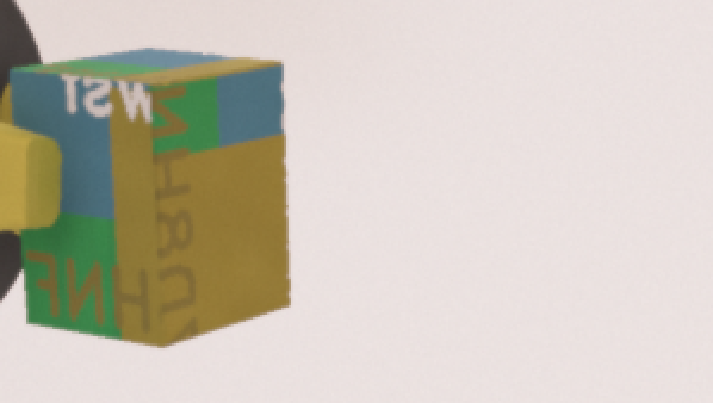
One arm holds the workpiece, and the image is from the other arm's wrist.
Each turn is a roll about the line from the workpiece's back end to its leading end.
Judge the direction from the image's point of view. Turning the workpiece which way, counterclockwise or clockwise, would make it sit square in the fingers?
clockwise
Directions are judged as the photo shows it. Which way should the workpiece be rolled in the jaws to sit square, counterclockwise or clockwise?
clockwise
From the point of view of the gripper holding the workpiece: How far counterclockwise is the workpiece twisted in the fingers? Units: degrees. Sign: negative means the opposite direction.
-8
